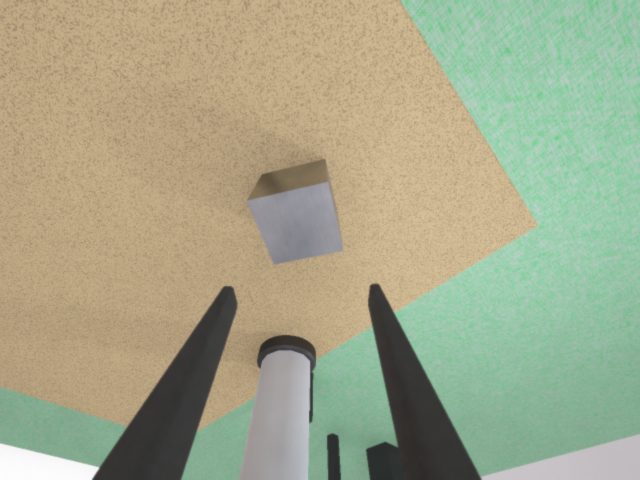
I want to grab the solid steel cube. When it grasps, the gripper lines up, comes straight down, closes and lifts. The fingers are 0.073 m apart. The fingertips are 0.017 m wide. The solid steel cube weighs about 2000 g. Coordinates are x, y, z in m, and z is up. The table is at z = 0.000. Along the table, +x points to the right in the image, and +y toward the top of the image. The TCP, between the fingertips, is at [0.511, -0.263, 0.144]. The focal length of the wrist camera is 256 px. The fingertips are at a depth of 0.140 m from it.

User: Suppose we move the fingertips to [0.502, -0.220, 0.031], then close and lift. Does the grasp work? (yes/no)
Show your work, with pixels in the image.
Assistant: Open fingertips: [253, 160] and [340, 159]
Their height above the table: 0.031 m
Way in: clear.
The fingers overlap it by 0.033 m from their tips.
They meet a corner or a slope.
That's too steep for friction to hold.
Answer: no
